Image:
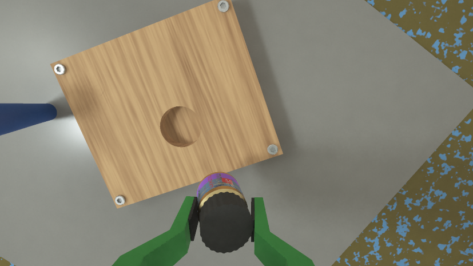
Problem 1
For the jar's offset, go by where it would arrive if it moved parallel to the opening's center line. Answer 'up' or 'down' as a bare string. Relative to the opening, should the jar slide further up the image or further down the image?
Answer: up
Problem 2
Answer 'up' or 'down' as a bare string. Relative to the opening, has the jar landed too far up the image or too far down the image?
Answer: down
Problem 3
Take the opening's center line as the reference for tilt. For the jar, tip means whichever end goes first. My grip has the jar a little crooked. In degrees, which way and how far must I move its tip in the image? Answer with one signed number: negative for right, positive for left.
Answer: -13°
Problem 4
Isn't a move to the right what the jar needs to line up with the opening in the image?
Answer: No
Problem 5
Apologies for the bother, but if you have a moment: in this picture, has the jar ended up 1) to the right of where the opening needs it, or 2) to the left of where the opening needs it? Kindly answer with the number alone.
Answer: 1
